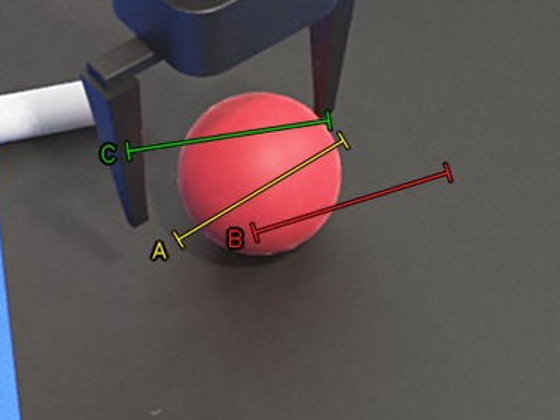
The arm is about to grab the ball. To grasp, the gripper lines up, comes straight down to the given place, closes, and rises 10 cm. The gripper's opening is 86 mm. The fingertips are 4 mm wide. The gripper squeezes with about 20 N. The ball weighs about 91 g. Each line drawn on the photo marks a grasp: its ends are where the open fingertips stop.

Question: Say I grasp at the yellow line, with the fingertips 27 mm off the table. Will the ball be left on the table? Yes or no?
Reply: No
